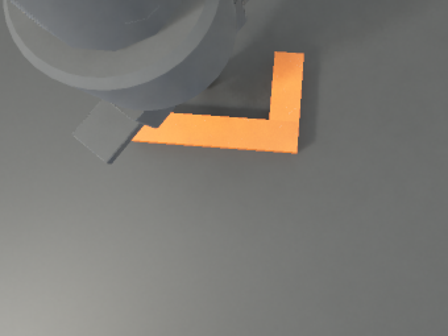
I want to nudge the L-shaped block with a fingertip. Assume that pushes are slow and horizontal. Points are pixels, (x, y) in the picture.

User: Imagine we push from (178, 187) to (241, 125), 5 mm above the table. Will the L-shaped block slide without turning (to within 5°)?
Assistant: Yes
